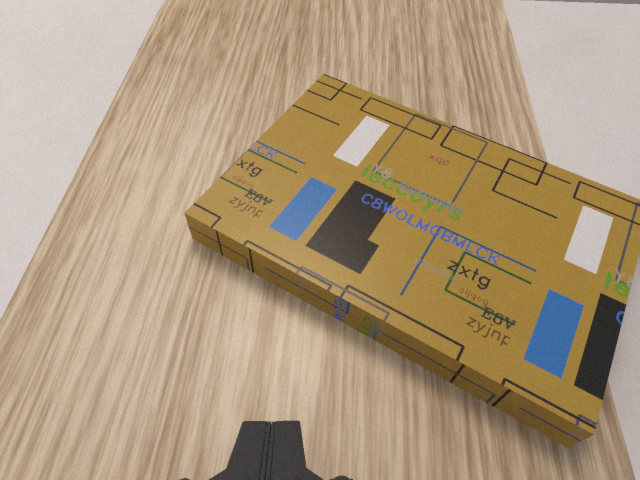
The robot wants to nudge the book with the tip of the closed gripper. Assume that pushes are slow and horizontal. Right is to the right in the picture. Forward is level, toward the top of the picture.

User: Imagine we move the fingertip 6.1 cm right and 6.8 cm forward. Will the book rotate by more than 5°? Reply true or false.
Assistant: true

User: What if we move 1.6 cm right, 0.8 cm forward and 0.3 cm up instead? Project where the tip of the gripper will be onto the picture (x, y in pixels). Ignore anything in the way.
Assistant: (317, 424)
